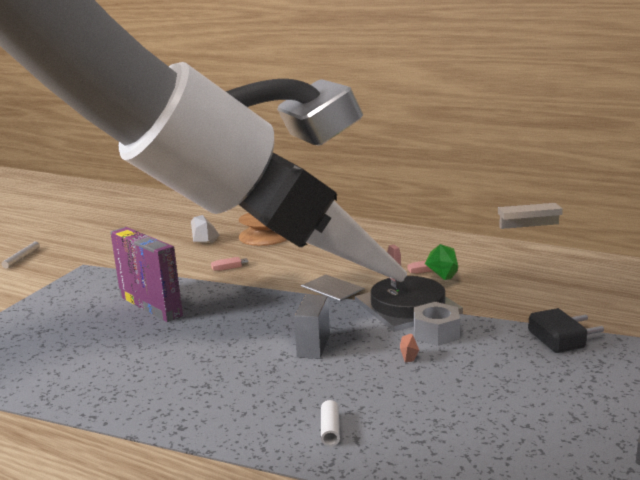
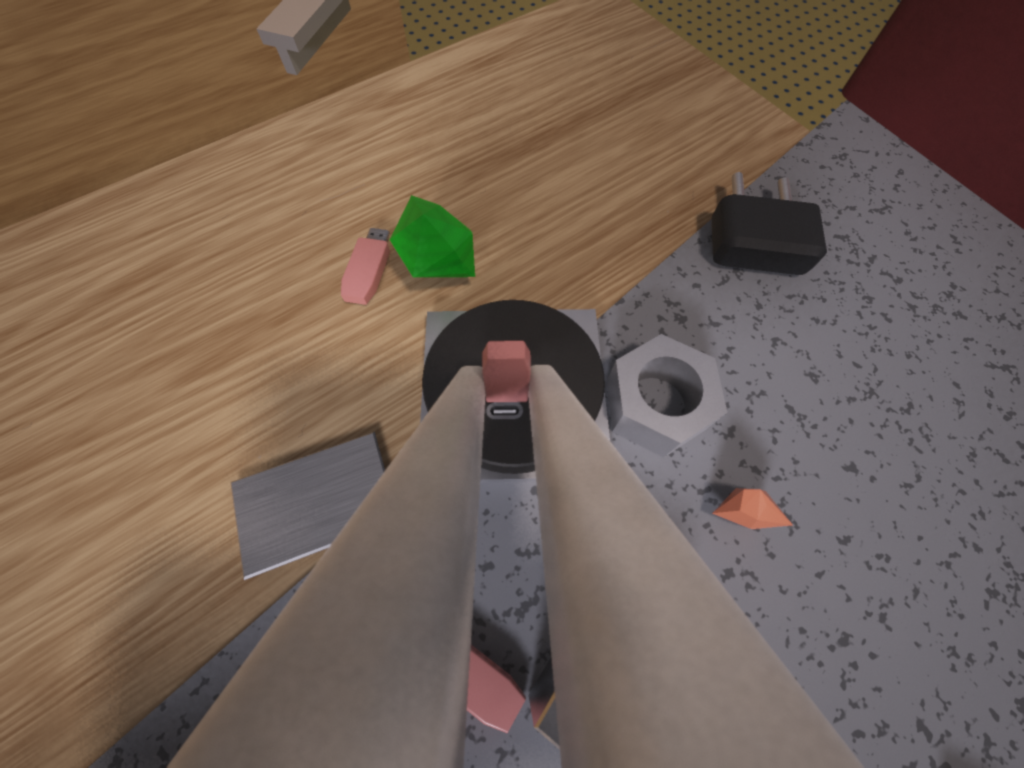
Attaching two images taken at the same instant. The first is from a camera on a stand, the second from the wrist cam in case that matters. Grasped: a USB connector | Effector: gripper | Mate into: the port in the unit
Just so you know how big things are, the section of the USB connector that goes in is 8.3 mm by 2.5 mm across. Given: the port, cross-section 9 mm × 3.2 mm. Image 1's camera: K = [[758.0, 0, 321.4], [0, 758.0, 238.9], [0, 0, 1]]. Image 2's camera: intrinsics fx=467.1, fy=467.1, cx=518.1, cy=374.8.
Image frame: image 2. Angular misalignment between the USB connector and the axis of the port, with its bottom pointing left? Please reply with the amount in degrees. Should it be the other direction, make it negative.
0
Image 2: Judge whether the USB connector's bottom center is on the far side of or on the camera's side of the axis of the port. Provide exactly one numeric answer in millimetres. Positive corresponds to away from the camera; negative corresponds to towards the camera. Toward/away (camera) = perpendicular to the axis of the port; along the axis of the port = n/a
1.2
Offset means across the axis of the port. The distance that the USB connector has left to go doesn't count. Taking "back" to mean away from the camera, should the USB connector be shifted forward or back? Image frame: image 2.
forward
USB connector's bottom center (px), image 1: (394, 286)
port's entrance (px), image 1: (392, 292)
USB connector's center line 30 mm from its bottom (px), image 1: (393, 250)
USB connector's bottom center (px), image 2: (507, 401)
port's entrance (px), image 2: (504, 410)
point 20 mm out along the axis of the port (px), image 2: (503, 385)
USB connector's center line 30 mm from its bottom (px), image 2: (506, 356)
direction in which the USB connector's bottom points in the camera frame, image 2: [-0.02, 0.41, 0.91]
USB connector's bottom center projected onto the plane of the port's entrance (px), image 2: (507, 406)
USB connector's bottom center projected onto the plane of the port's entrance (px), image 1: (394, 292)
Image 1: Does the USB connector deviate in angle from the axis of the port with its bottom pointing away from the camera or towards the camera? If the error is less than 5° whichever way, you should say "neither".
neither
